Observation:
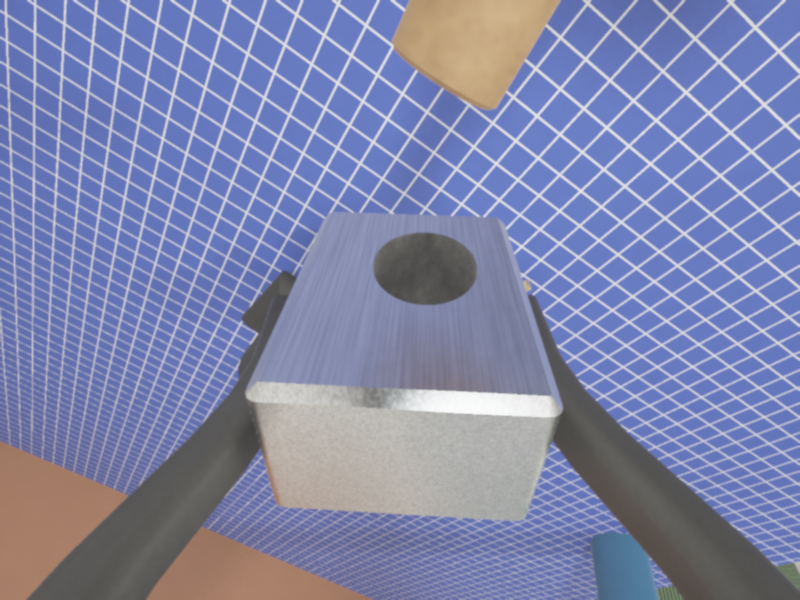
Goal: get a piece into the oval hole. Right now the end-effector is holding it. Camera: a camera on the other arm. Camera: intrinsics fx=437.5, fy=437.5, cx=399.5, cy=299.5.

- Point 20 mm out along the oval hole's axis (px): (430, 151)
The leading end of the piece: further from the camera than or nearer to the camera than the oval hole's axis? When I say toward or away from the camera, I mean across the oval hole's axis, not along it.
Nearer
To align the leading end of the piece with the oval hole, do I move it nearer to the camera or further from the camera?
Further
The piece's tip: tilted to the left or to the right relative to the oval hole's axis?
Left
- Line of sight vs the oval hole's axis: 59 degrees
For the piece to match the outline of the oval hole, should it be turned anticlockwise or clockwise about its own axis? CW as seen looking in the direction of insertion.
Clockwise
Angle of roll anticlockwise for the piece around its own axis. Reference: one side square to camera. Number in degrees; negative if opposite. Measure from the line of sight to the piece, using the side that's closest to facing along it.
18
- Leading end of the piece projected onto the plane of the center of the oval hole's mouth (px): (430, 270)
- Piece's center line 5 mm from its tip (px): (461, 38)
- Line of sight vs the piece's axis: 85 degrees
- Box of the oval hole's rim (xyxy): [372, 232, 477, 304]
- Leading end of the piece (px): (441, 76)
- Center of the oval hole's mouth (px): (425, 264)
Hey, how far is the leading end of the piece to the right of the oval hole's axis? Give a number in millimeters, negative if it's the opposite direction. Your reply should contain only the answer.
1
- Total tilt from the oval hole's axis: 26 degrees
